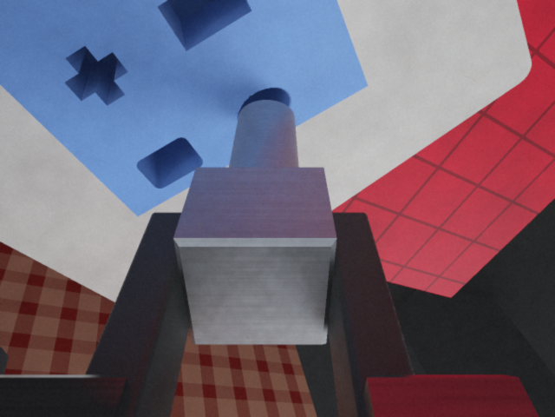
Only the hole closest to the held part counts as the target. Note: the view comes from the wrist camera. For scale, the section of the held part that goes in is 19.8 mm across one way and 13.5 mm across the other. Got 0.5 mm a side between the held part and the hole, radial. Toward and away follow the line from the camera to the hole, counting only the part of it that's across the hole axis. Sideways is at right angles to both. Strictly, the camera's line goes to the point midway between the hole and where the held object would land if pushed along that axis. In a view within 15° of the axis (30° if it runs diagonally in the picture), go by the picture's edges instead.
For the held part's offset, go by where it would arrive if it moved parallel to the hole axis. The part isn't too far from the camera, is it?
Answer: No, it isn't.
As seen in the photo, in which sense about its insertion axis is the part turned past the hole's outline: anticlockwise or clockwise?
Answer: clockwise
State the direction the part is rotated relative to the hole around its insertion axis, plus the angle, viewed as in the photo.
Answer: clockwise, 27°
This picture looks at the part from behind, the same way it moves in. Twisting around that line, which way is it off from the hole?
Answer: Clockwise.
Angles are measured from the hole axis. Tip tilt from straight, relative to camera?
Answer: 9° away from the camera.
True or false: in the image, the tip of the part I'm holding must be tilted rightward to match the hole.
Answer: False
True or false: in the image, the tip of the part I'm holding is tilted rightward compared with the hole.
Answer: True
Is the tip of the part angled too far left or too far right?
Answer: Too far right
